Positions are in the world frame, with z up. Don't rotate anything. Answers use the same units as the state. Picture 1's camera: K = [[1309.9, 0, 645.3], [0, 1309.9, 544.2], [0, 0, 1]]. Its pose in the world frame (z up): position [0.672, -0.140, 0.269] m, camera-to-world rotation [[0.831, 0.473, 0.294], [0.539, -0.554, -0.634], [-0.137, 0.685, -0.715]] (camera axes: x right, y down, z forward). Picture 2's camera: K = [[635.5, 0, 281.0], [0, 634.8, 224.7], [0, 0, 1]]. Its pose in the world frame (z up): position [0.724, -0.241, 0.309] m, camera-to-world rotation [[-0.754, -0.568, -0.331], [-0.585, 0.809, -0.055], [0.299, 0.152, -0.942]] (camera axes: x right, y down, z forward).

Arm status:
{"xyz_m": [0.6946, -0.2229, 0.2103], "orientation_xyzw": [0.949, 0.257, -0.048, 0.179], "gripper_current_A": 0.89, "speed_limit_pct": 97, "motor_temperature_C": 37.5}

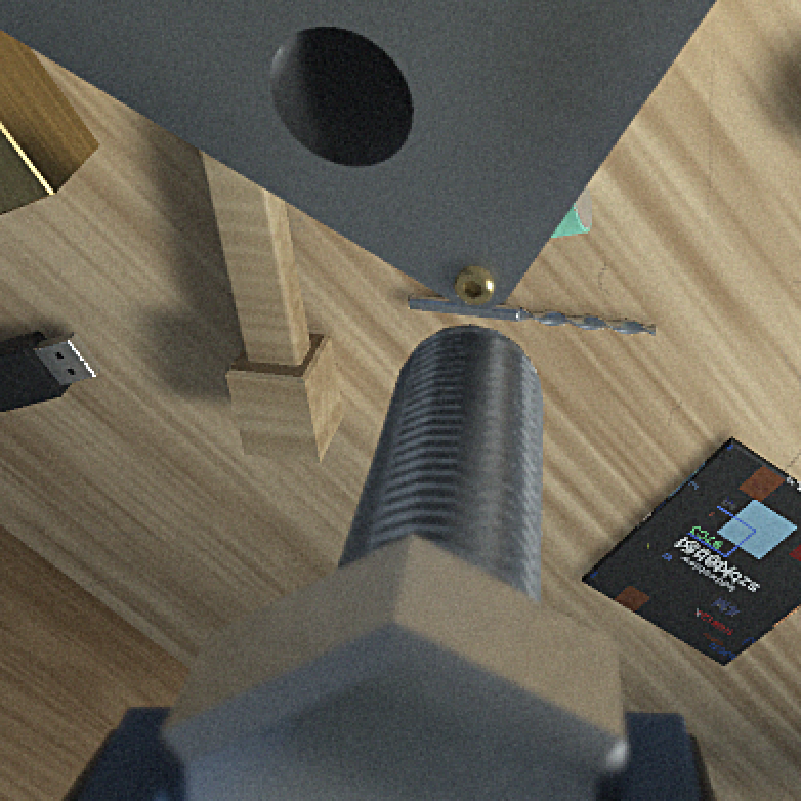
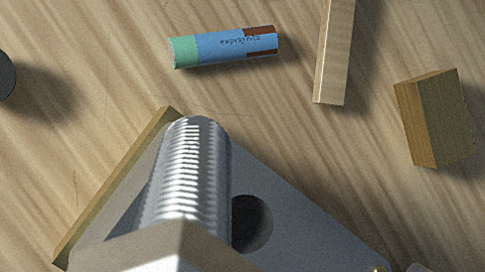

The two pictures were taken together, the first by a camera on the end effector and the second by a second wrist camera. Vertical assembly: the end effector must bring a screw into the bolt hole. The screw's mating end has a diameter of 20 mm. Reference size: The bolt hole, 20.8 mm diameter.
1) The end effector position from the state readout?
[0.6946, -0.2229, 0.2103]
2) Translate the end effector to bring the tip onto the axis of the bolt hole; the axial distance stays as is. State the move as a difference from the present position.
[-0.0341, 0.0087, 0.0000]
